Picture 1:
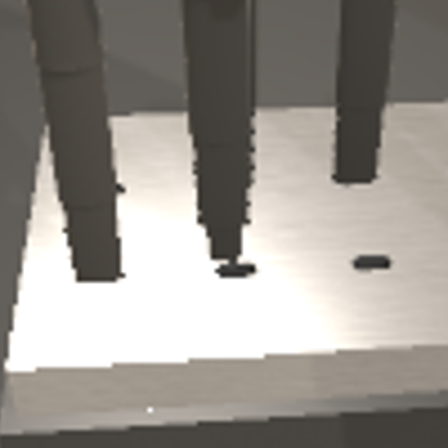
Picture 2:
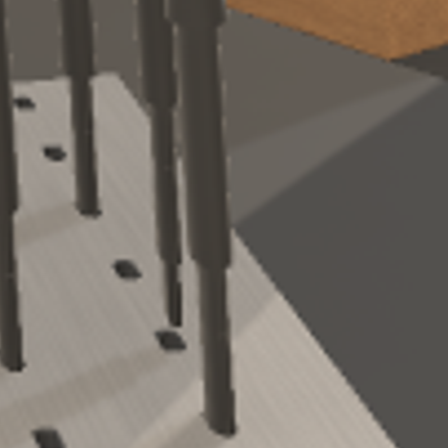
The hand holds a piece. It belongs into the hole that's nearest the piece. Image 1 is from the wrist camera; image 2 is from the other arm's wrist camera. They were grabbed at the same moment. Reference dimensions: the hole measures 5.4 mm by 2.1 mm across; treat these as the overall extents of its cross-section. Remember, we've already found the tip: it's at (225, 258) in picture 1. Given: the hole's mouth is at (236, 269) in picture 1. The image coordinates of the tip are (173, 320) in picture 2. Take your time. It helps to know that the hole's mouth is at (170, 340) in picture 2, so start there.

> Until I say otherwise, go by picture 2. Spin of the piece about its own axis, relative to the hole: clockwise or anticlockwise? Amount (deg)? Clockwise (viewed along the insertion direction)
Unclear from this view: somewhere between 17° clockwise and 15° anticlockwise. I'd look again from closer, or from another side.
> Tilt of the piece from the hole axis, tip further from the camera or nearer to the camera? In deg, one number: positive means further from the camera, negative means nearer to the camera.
1
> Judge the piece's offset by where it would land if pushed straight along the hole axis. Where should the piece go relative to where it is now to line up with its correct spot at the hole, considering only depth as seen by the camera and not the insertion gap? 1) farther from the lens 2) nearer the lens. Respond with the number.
1
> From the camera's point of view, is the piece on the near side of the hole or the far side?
The near side.
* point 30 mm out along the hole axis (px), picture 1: (234, 110)
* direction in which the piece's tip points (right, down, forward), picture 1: [0.00, 0.82, 0.58]
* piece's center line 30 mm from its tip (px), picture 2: (156, 33)
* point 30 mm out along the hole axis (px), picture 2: (152, 54)
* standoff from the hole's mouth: 2.8 mm
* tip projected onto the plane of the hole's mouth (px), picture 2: (175, 346)
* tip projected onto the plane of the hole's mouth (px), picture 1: (225, 271)
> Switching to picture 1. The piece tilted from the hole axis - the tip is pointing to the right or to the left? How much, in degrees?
right, 1°
